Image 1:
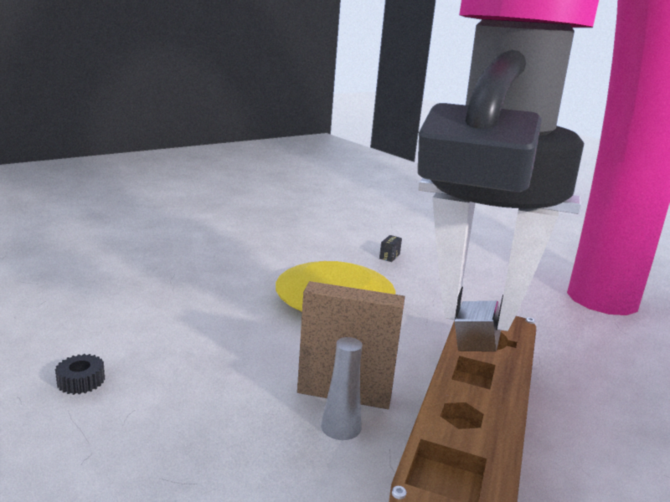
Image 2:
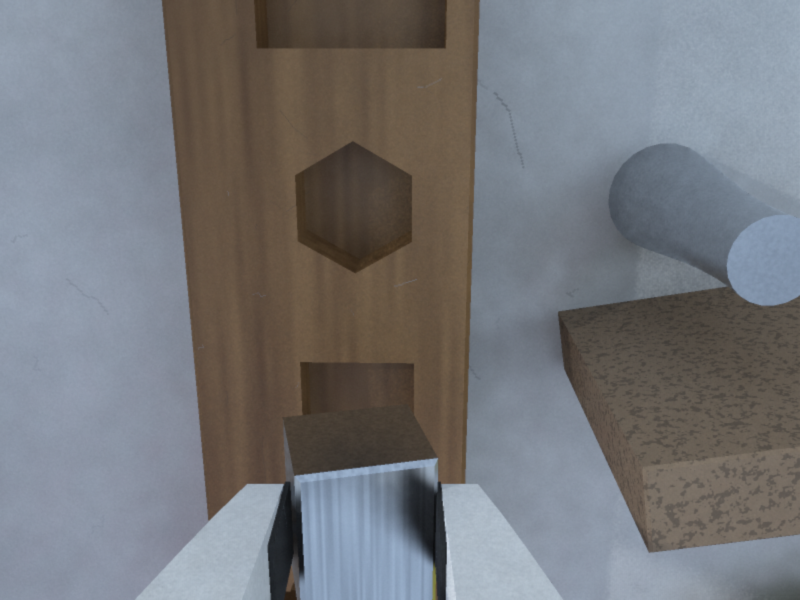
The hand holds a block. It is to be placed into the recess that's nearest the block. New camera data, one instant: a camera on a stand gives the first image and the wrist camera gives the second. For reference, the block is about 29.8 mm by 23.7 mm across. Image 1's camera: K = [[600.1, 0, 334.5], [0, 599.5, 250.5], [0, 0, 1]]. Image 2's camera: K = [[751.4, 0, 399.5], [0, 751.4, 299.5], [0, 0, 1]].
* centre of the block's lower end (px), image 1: (480, 341)
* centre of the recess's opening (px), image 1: (474, 371)
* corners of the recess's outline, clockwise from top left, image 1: (459, 355), (495, 364), (490, 389), (451, 379)
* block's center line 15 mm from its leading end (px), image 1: (477, 320)
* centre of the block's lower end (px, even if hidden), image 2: (347, 477)
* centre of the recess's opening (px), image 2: (358, 426)
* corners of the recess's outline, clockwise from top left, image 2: (300, 362), (414, 363), (413, 487), (305, 486)
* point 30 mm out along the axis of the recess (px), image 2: (345, 500)
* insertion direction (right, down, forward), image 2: [0.03, -0.30, 0.95]
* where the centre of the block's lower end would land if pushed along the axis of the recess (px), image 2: (357, 419)
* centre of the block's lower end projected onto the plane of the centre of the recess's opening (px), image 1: (473, 373)
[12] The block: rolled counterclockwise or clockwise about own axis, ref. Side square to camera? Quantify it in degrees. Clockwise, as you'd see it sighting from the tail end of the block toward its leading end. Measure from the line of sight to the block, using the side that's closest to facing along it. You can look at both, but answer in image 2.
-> 14 deg clockwise
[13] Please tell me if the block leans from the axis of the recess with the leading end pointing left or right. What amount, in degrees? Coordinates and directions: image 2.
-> 15 deg left
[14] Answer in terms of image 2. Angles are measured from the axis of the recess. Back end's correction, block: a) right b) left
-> b
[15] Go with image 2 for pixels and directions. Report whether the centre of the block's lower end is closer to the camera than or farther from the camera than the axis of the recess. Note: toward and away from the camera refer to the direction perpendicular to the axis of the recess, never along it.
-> closer
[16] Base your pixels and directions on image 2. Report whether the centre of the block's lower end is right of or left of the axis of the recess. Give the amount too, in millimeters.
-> 0.4 mm left
